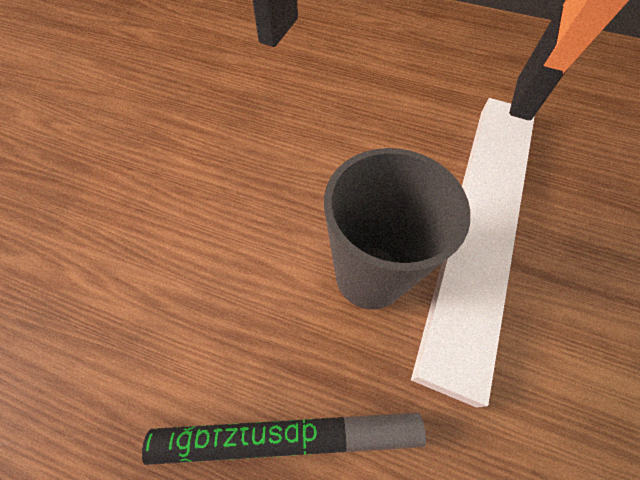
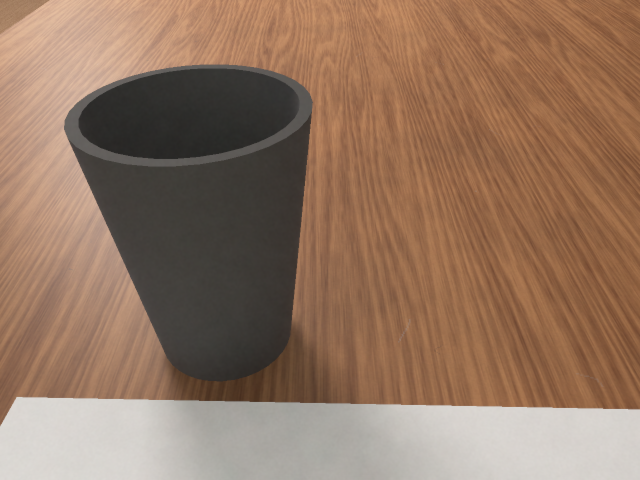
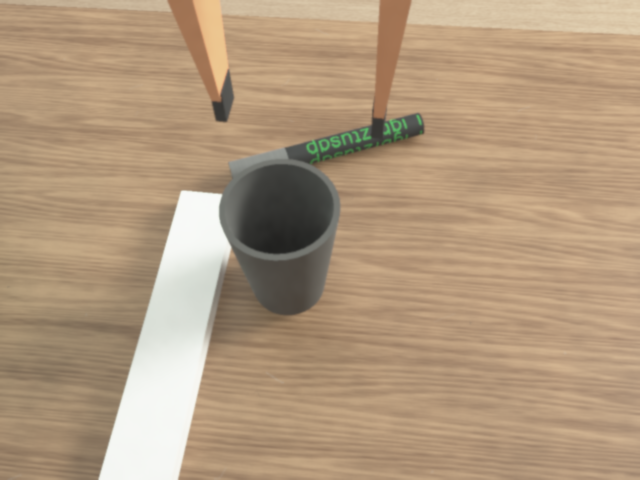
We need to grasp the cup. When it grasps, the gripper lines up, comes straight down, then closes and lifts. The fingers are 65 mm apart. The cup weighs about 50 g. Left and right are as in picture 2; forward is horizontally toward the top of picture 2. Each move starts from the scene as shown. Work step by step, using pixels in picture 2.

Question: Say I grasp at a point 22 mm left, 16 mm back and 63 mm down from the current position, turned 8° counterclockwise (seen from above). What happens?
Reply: Open fingertips: (114, 52) and (54, 151)
Their height above the table: 91 mm
Way in: clear.
Between the pads: nothing. They close 5 mm short of it.
Answer: The fingers miss it, and close on air.

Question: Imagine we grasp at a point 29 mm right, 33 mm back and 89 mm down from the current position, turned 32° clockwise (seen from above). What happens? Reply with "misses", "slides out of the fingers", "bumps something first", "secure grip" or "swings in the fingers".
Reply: Open fingertips: (193, 274) and (349, 160)
Their height above the table: 65 mm
Way in: clear.
The fingers overlap it by 21 mm from their tips.
They meet a corner or a slope.
That's too steep for friction to hold.
Answer: slides out of the fingers
